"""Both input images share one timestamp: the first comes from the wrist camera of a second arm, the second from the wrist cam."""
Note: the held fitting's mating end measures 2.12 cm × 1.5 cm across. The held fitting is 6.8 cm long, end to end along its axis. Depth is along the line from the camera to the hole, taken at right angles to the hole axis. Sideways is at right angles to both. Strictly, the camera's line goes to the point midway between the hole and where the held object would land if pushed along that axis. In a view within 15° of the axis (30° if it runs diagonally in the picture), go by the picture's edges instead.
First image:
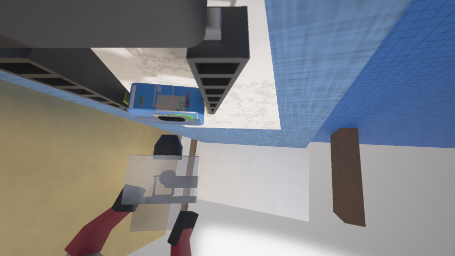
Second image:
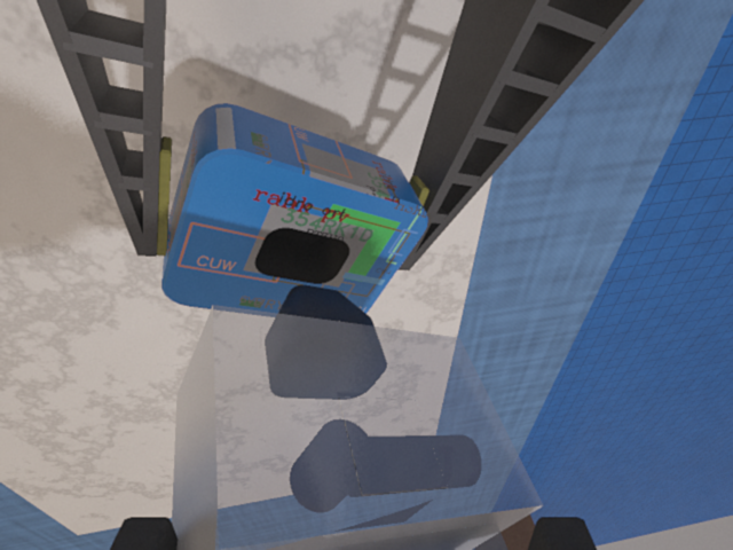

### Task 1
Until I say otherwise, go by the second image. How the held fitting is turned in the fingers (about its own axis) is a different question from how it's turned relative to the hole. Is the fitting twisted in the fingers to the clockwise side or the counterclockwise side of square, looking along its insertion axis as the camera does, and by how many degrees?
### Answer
the clockwise side, 28 degrees
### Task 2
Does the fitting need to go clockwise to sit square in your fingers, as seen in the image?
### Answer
No
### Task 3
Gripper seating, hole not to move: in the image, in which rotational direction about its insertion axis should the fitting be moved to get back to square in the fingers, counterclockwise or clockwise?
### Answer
Counterclockwise
